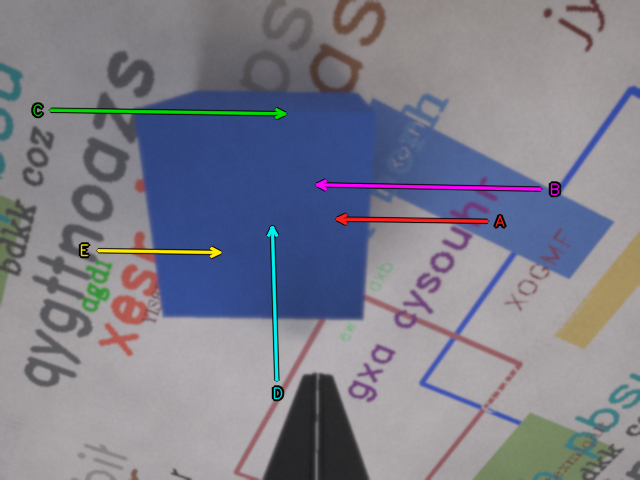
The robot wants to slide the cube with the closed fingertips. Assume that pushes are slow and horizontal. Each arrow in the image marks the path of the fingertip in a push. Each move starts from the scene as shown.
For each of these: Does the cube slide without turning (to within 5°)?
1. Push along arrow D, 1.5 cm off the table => Yes
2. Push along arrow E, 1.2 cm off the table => No
